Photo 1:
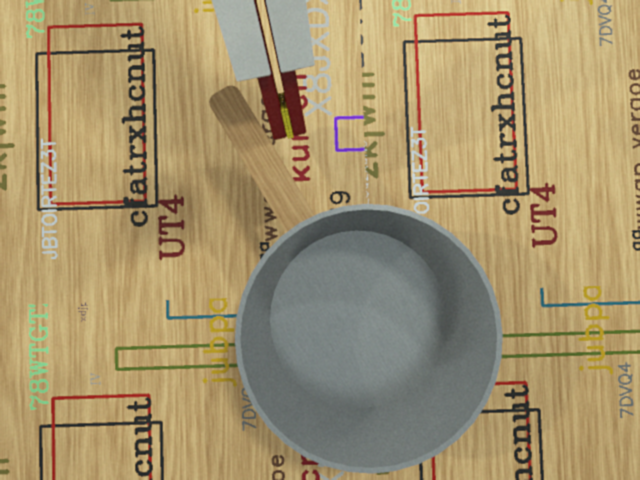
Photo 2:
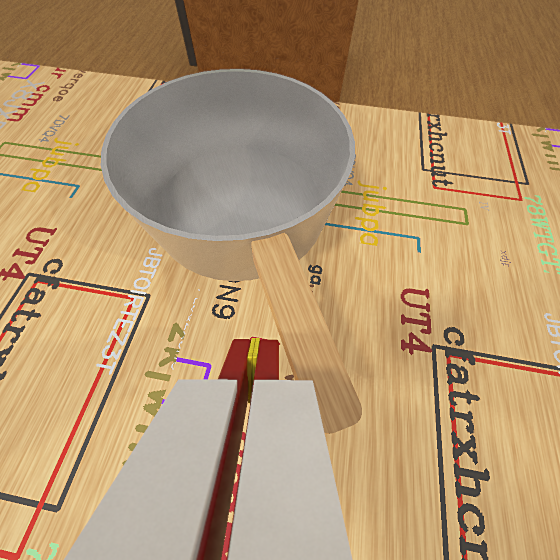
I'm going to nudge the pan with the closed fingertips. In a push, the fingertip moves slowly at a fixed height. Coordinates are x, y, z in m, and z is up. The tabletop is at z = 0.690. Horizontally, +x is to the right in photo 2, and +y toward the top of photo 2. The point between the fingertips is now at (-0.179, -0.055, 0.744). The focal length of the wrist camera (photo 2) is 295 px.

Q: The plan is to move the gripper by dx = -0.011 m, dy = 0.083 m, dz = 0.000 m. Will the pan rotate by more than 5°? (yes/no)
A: no

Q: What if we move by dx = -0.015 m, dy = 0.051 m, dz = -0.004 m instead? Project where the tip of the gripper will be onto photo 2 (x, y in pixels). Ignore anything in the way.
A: (233, 272)

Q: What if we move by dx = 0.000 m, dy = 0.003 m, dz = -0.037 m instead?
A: (259, 366)

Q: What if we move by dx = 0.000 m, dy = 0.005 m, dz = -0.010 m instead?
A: (257, 352)

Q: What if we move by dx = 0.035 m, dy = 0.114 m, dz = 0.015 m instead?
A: (316, 170)

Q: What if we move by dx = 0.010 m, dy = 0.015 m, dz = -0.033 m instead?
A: (276, 345)

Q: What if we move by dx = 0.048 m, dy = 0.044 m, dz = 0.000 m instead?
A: (344, 280)

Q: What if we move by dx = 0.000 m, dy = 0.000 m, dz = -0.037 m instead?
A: (259, 372)
